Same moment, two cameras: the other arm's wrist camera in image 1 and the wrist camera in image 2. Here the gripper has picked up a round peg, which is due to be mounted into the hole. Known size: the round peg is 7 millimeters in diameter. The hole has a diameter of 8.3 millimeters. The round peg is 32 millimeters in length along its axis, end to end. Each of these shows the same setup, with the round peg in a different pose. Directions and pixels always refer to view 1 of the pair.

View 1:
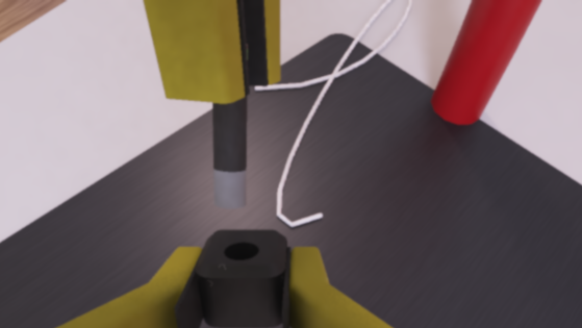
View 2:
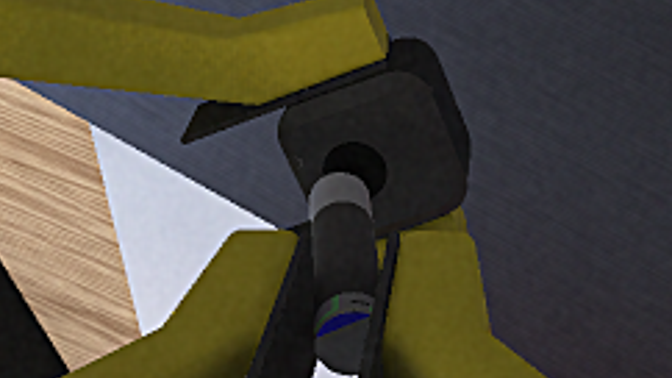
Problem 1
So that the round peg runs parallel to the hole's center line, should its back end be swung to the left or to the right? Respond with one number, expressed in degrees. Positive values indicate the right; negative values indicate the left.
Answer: -5
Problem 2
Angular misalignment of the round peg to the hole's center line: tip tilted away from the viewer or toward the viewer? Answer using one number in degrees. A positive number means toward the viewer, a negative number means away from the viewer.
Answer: 8
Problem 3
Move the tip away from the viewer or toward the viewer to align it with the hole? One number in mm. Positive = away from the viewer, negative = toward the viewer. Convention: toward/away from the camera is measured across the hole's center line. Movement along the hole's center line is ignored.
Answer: -0.6
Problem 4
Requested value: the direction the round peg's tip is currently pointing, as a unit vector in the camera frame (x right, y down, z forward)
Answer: [-0.07, 0.91, 0.40]

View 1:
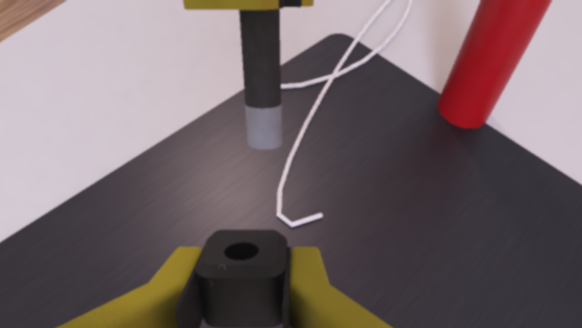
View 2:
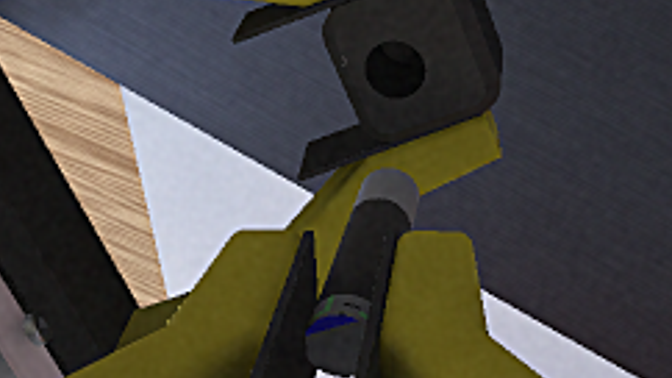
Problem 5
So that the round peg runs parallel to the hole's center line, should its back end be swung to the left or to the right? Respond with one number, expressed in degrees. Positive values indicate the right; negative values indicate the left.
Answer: 0
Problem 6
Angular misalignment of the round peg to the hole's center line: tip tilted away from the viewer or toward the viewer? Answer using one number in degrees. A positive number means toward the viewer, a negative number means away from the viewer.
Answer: -2
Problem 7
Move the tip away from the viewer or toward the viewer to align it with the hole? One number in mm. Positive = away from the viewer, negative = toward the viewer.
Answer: 1.5
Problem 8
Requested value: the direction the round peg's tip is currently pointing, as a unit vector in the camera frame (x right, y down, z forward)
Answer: [-0.01, 0.82, 0.58]

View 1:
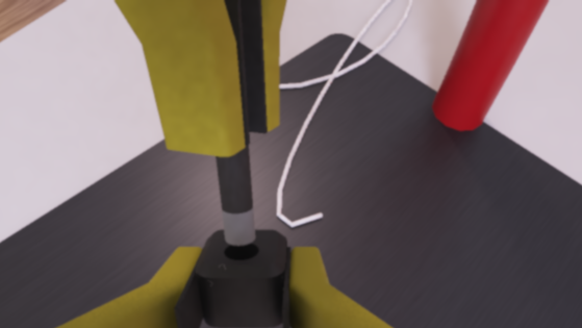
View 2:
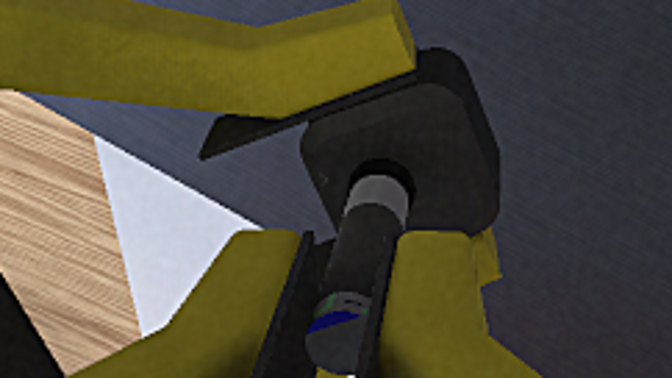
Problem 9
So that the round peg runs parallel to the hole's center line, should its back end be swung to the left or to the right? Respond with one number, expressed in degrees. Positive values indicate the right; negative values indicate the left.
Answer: 0
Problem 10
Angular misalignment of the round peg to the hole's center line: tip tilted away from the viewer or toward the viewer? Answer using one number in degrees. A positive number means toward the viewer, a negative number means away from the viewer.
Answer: 0
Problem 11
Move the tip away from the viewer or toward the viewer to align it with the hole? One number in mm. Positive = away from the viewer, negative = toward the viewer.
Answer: 0.0
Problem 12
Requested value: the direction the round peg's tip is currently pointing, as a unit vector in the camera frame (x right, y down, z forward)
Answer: [0.00, 0.84, 0.54]

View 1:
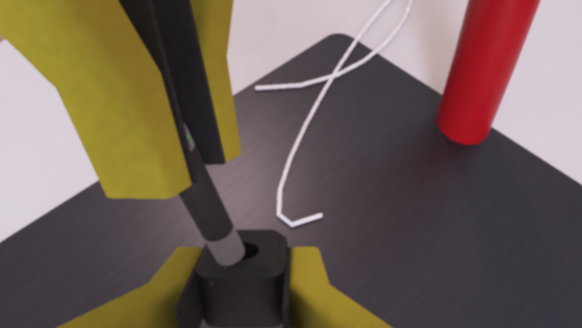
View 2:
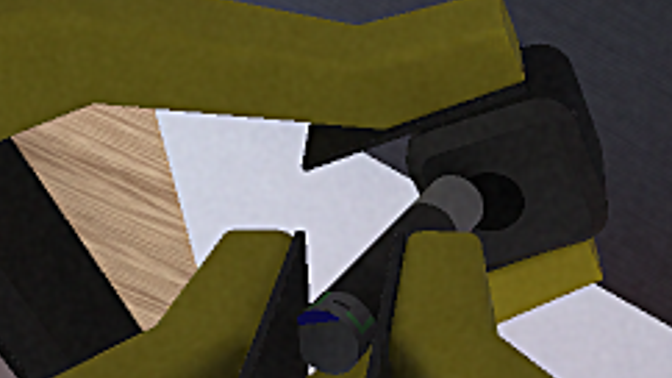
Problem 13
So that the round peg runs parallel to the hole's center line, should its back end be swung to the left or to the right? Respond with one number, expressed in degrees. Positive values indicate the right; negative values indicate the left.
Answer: 15
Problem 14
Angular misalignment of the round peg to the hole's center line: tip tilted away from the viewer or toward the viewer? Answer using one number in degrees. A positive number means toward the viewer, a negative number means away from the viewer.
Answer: -13
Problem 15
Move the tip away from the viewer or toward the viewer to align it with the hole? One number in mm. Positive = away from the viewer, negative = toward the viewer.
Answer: 3.0
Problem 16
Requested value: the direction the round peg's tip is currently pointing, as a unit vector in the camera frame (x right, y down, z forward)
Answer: [0.21, 0.64, 0.74]
